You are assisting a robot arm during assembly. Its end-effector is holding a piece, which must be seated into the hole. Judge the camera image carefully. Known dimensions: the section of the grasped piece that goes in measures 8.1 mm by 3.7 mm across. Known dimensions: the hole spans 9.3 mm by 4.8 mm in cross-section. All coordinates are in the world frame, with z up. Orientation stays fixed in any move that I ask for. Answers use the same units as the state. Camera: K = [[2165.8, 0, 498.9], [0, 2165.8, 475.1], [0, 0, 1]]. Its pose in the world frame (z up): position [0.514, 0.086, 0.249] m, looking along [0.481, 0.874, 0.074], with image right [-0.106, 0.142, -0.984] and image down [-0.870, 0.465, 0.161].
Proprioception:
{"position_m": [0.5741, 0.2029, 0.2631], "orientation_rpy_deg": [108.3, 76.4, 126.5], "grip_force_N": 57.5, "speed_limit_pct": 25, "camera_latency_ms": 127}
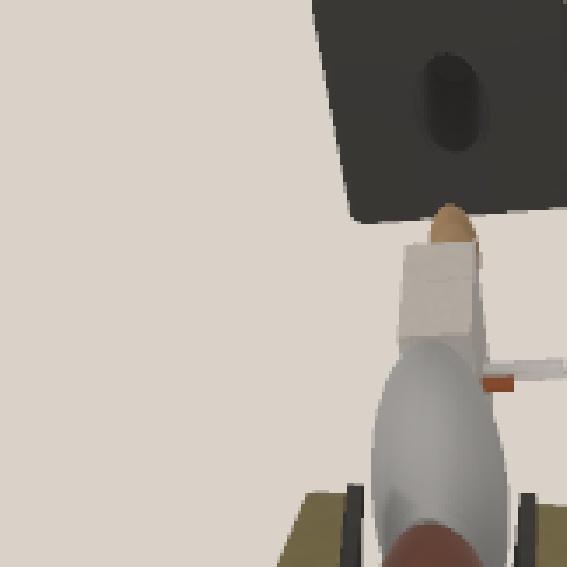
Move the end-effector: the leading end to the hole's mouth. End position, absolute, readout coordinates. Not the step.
[0.5845, 0.2001, 0.2619]

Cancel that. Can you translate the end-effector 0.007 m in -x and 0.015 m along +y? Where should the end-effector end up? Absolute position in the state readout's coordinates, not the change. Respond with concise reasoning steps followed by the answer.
Now at [0.5741, 0.2029, 0.2631]
Move by [-0.0070, 0.0150, 0.0000]
x: 0.5741 - 0.0070 = 0.5671
y: 0.2029 + 0.0150 = 0.2179
z: 0.2631 + 0.0000 = 0.2631
Final answer: [0.5671, 0.2179, 0.2631]
